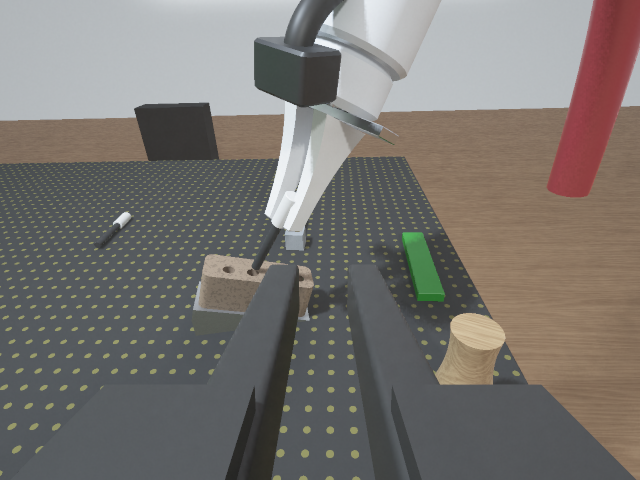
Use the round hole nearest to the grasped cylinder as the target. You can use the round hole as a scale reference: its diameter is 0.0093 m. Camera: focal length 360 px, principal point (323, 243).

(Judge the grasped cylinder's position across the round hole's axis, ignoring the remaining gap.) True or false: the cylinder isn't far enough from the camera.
False
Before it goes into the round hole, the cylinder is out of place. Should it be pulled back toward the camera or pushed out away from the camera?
Pulled back
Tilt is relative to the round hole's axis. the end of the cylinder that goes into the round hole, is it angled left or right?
left
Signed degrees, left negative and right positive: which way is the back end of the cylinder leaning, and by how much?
+11.4°
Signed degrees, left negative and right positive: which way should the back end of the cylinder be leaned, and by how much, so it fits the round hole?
-11.4°
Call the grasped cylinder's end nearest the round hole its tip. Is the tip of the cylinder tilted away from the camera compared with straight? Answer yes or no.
yes
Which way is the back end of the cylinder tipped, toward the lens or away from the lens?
Toward the lens
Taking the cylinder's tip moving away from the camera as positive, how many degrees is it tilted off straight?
13.0°
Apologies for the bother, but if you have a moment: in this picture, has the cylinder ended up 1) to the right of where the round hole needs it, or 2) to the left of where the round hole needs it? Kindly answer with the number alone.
1
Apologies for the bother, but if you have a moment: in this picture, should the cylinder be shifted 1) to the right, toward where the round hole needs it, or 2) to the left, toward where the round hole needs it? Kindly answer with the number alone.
2
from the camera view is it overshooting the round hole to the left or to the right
to the right
